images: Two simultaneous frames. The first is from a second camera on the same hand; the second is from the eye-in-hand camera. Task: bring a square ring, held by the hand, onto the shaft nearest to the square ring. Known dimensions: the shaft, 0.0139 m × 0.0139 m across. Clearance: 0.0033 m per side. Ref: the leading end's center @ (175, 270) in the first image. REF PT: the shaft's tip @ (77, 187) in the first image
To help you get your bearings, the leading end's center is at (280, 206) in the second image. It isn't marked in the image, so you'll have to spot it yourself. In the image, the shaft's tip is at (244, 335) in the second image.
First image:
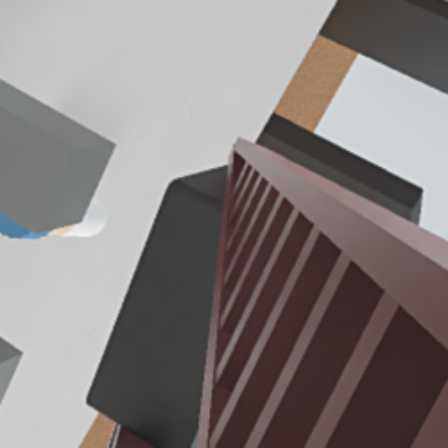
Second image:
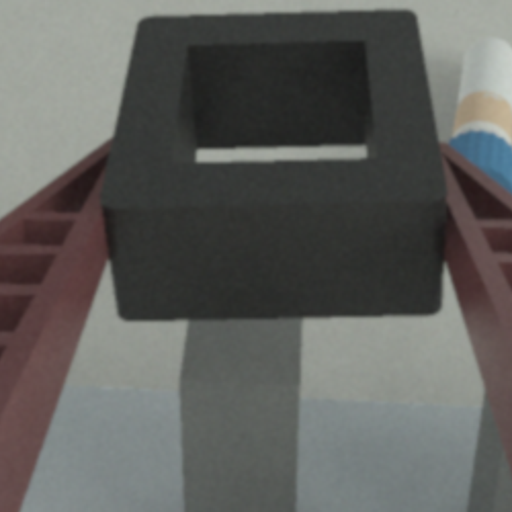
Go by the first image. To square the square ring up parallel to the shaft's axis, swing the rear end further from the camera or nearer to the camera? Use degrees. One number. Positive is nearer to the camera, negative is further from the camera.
-1.2
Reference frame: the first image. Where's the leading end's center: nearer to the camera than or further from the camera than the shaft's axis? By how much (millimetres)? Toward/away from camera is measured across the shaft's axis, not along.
3.5 mm further
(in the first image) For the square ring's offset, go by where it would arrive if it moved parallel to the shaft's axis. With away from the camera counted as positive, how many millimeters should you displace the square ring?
-3.5 mm
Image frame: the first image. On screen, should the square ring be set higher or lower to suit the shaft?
higher
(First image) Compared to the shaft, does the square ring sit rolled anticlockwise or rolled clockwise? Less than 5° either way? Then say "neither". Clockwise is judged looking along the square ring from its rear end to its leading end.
neither
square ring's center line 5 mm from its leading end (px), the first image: (205, 286)
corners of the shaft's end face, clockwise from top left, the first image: (73, 148), (116, 144), (81, 222), (35, 234)
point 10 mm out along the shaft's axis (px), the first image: (132, 220)
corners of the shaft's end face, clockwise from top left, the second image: (193, 288), (303, 294), (299, 386), (179, 380)
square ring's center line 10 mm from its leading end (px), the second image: (277, 137)
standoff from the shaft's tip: 18.4 mm
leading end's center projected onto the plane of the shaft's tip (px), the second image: (278, 321)
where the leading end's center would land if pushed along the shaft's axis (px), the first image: (75, 209)
